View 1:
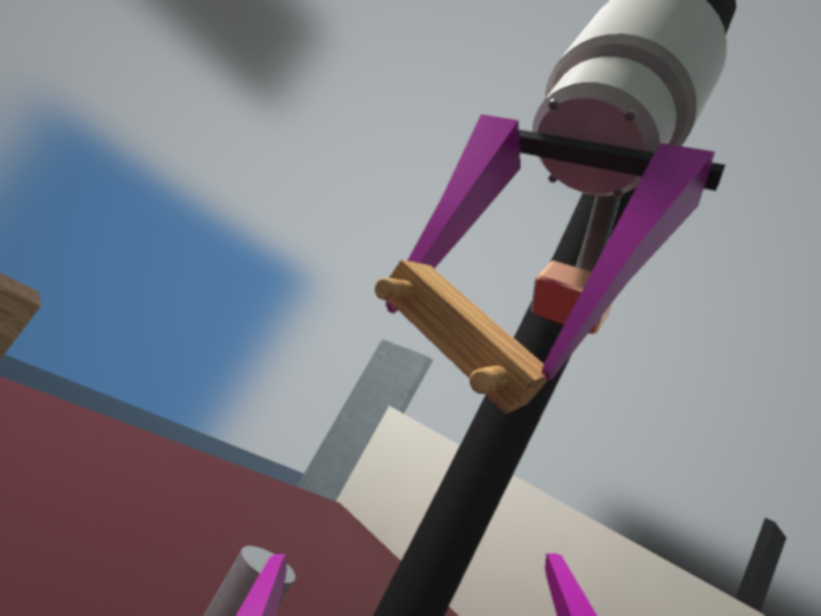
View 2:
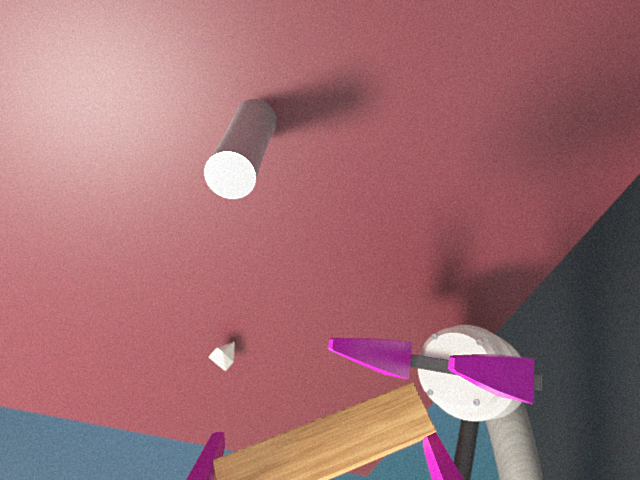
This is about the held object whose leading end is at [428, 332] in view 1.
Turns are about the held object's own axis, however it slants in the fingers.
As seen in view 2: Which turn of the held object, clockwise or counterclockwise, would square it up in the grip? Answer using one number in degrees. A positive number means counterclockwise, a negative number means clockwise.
-20
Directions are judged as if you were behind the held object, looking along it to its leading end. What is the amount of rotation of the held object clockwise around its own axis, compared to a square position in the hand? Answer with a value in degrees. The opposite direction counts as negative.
-20
